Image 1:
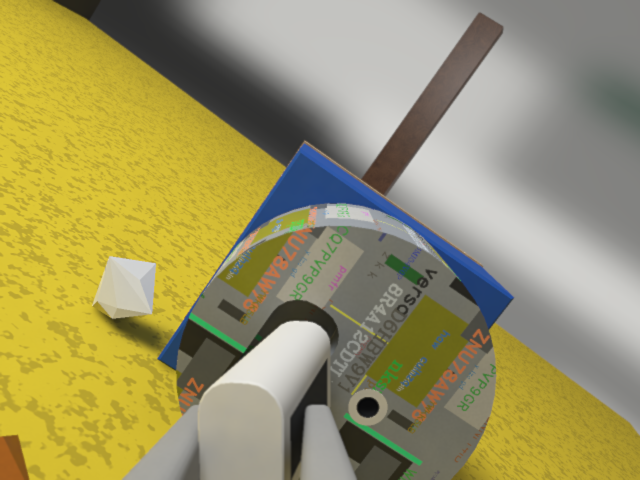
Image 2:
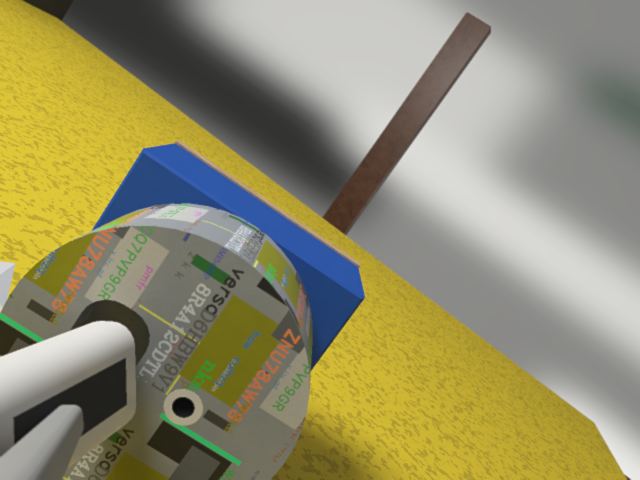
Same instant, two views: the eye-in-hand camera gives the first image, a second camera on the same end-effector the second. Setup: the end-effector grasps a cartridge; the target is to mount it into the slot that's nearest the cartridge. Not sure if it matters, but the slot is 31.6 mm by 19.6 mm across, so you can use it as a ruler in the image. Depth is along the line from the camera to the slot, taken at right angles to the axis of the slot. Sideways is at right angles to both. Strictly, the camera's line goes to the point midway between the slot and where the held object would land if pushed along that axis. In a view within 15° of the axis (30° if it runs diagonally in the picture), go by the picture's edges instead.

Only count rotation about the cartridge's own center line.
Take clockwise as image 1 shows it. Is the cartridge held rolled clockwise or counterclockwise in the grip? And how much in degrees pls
0°
